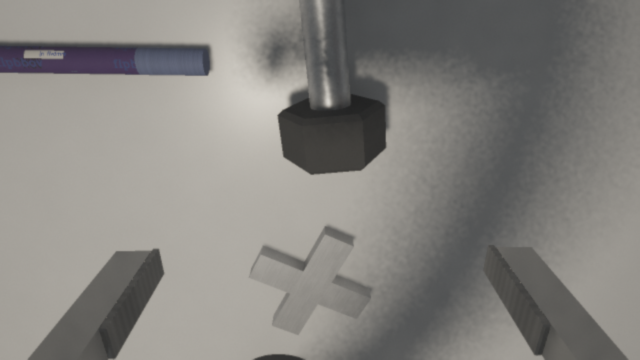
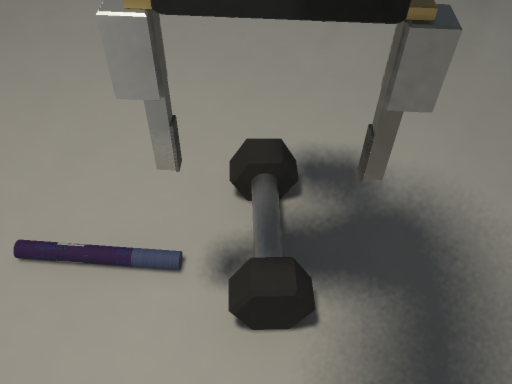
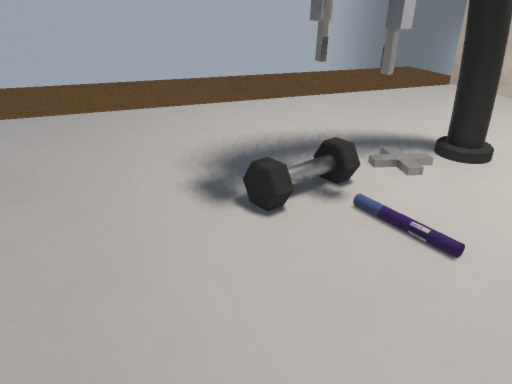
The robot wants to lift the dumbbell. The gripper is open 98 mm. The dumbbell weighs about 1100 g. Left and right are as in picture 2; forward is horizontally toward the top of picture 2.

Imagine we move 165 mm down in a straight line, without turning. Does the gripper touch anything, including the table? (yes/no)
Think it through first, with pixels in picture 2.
Path of the gripper's tip: (269, 170) to (261, 315)
Height above the table: 157 mm to -7 mm
After 159 mm, a finger hits the table at (323, 309).
Answer: yes
